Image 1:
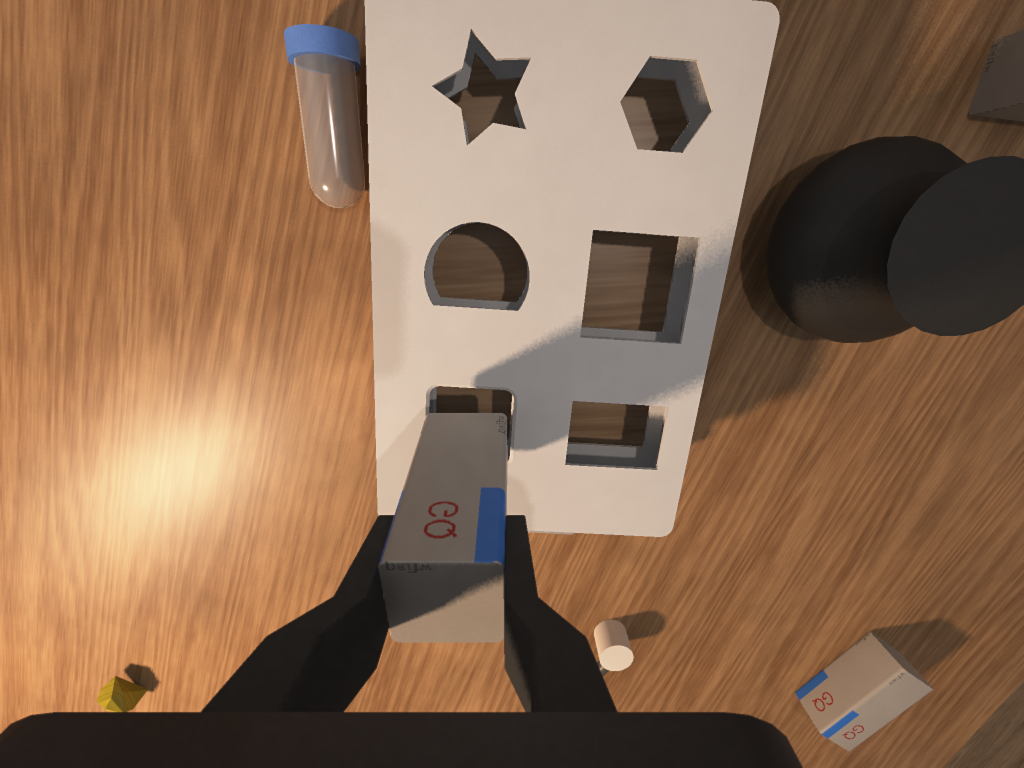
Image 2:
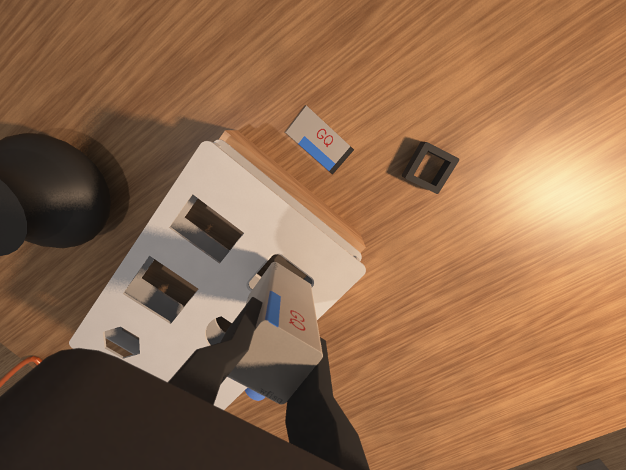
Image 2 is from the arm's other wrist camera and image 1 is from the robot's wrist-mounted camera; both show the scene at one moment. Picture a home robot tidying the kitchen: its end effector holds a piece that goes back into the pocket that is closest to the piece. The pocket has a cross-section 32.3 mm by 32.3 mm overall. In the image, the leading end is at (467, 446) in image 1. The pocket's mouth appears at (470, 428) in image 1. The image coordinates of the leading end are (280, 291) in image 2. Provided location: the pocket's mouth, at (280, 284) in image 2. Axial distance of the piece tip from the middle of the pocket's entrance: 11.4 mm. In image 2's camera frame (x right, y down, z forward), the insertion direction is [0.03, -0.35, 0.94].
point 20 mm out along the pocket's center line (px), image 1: (466, 451)
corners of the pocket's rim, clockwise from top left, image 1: (429, 386), (514, 391), (509, 467), (428, 462)
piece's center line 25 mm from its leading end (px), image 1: (461, 491)
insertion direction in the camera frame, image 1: [-0.01, -0.32, 0.95]
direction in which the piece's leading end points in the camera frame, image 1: [0.00, -0.46, 0.89]
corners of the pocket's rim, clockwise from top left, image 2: (275, 252), (314, 282), (284, 313), (245, 286)
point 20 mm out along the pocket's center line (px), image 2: (275, 301)
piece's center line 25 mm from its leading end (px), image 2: (278, 311)
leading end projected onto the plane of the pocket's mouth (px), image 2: (282, 281)
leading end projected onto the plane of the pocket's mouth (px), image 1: (470, 433)

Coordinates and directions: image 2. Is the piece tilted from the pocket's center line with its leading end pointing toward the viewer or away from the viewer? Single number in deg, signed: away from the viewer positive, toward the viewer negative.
8

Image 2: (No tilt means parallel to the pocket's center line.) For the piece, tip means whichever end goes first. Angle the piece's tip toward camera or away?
toward

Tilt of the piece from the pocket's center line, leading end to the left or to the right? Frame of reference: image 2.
left

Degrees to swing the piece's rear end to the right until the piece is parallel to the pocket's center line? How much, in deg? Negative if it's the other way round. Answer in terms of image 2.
-4

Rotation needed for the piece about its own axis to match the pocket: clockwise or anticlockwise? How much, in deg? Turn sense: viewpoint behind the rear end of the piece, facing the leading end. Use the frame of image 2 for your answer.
4 degrees clockwise

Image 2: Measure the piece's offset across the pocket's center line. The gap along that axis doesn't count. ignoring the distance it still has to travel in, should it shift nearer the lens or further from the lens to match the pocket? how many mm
further from the lens, 2.1 mm

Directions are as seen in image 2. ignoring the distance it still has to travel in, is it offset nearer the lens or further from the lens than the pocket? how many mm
nearer the lens, 2.1 mm

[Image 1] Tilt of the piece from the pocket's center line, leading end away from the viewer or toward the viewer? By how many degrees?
9 degrees toward

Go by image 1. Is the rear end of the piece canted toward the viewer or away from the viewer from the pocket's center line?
away
